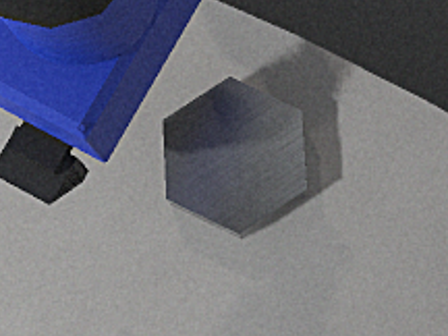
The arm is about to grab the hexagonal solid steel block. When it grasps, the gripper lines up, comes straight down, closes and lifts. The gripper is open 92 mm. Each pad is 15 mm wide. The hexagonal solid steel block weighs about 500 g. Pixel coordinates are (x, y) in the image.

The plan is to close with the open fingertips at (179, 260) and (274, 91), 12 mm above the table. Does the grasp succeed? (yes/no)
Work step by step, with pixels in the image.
Way in: clear.
The fingers overlap it by 6 mm from their tips.
Width at the pads: 65 mm
Once gripped, the pads press on it head-on.
Weight: about 500 g
Center of mass: (235, 157), 1 mm horizontally from the middle of where it's gripped
The pads can hold that.
Answer: yes
